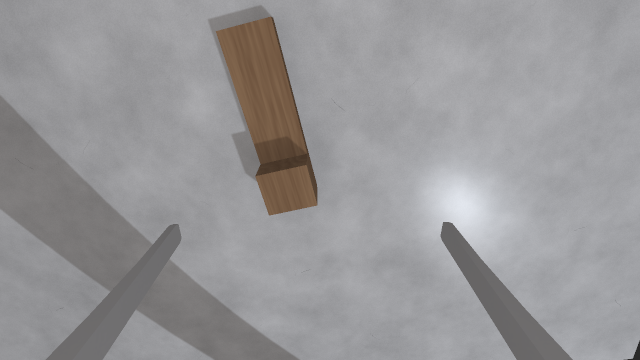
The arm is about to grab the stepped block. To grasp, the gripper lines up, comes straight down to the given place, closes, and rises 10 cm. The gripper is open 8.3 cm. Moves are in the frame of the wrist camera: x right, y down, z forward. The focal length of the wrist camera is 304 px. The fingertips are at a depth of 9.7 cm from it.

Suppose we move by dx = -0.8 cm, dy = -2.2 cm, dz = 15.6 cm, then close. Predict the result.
It's held firmly, and lifts cleanly.

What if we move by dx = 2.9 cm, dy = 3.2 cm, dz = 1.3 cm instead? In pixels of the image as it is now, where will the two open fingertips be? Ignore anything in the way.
(278, 312) and (507, 310)

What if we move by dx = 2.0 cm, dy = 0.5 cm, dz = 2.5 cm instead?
(259, 233) and (466, 231)

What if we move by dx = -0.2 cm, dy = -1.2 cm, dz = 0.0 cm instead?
(173, 193) and (434, 191)

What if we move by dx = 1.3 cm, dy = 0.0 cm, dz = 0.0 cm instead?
(220, 231) and (481, 228)
